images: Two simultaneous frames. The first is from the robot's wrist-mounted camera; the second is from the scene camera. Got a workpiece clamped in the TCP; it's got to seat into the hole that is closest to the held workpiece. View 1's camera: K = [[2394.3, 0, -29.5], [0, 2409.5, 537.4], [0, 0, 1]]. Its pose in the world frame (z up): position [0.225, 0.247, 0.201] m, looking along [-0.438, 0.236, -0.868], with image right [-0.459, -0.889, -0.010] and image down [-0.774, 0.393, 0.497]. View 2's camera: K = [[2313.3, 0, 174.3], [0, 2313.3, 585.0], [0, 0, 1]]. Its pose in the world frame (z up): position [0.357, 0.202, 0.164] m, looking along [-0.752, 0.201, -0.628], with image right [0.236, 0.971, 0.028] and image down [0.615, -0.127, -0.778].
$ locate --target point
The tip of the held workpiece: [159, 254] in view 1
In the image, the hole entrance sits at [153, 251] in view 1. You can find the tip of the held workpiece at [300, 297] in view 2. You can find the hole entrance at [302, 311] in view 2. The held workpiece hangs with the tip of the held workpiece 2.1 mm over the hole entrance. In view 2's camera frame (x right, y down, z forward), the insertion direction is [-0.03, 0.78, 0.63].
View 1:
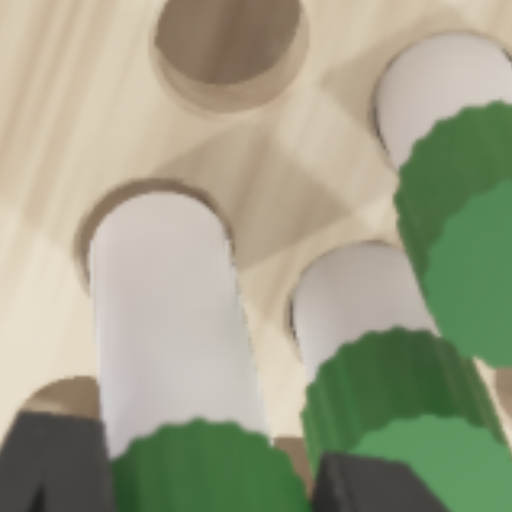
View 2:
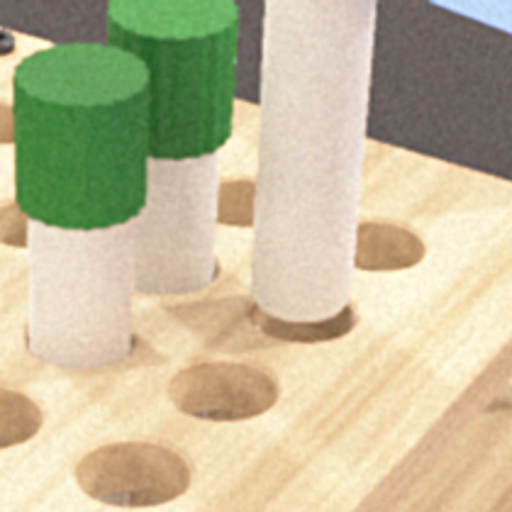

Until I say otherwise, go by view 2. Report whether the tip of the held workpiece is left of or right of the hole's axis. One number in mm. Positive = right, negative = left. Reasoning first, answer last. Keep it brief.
Tip at [300, 297], hole at [302, 311]
Gap along the axis ≈ 2.1 mm
Pushed straight in, it lands at [298, 314]
Its miss has a component of 3.8 px left
Scale that way ≈ 9.31 px/mm
Offset = 3.8 / 9.31 = 0.4 mm
So: -0.4
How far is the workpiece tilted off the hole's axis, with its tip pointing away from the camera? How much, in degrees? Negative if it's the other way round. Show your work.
If it were straight, the workpiece would be seen about 58° from end-on
It's seen about 58° from end-on
Its back end leans 58 - 58 = 0°
So: 0
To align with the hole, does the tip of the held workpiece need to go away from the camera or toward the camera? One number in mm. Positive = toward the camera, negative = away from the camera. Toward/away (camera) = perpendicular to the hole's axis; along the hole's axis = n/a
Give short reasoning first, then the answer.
View 2: tip at [300, 297], hole at [302, 311]
View 1: tip at [159, 254], hole at [153, 251]
Let g be the gap along the axis, d the offset away from view 2's camera, and s the offset to the right in view 2
s ≈ -0.4 mm
In view 2 it looks 1.5 mm out along the axis: 0.85 g + 0.53 d = 1.5
In view 1 it looks 0.3 mm out along the axis: 0.4 g + 0.92 d - 0.01 s = 0.3
Solving: g = 2.1 mm, d = -0.6 mm
So: -0.6
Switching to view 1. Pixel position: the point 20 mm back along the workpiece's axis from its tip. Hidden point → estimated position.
[176, 369]
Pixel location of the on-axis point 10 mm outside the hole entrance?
[160, 305]
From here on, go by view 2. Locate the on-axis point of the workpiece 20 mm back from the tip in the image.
[312, 129]
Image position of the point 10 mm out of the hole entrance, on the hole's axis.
[308, 230]
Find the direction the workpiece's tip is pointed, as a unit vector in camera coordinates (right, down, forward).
[-0.03, 0.78, 0.63]
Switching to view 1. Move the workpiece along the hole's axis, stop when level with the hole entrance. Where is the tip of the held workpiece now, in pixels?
[157, 243]
